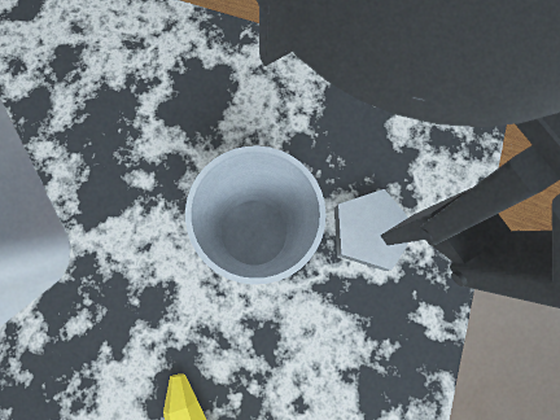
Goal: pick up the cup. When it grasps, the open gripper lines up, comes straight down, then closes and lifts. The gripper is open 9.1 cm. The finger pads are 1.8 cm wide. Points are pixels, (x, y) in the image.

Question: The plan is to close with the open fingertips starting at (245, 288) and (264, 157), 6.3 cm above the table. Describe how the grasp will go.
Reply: It's held firmly, and lifts cleanly.
